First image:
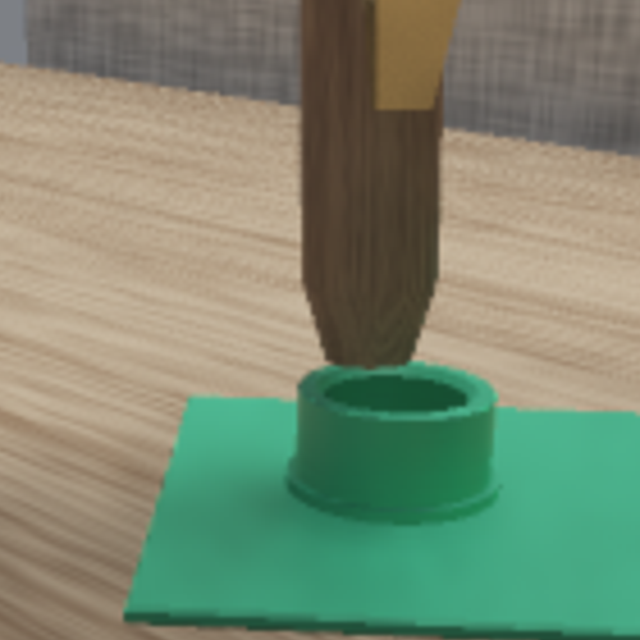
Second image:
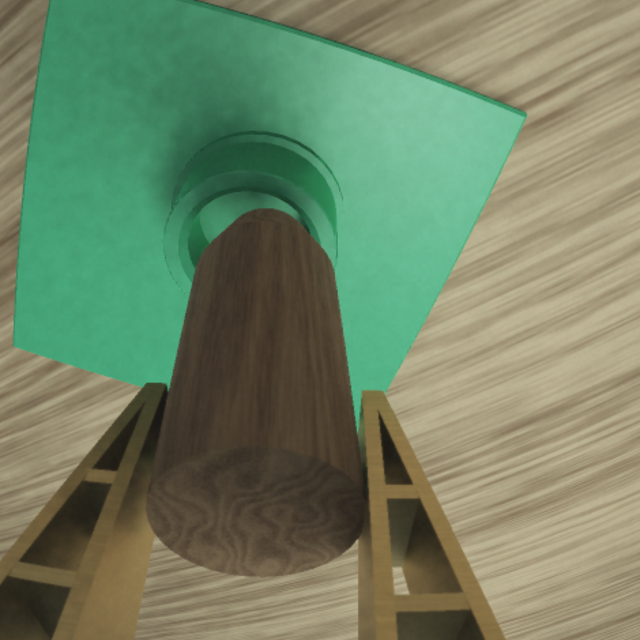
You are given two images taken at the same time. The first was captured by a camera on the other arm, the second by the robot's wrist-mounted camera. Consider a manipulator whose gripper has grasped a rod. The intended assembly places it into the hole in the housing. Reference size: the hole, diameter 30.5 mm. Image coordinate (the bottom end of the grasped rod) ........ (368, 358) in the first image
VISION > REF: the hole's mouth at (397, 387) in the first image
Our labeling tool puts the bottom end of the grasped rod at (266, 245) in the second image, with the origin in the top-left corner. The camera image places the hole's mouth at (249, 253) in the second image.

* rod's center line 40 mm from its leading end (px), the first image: (370, 167)
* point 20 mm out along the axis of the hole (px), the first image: (402, 295)
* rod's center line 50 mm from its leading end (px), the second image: (260, 394)
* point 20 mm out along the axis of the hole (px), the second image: (239, 300)
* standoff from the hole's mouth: 0.52 cm
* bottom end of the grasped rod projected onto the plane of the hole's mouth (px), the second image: (268, 234)
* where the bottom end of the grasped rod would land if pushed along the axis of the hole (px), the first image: (367, 382)
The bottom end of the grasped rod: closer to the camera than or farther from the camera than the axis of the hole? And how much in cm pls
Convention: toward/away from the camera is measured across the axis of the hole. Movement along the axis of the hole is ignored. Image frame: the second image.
closer, 0.59 cm
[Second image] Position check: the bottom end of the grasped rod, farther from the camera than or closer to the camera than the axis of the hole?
closer
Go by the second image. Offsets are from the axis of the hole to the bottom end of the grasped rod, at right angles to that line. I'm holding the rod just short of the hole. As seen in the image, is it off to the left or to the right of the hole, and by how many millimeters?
To the right, 3.6 mm
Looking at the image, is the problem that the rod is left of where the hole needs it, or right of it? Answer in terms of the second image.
It's right of it.
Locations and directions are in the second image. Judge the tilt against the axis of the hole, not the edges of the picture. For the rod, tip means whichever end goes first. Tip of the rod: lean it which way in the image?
Right
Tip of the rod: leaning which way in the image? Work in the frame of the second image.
Left
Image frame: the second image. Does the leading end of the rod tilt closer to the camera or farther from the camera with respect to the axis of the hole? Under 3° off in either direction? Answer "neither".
neither
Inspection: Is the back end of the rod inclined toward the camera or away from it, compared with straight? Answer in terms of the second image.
The back end is inclined 1.8° toward the camera.
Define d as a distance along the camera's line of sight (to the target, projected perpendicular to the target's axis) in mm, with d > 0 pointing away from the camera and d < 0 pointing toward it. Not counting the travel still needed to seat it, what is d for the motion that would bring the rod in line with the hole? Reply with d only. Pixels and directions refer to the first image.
-2.6
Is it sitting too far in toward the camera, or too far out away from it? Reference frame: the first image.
Too far out away from it
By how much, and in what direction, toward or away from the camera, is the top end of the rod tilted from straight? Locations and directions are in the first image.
3.2° away from the camera
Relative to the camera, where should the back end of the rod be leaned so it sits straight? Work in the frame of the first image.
Toward the camera
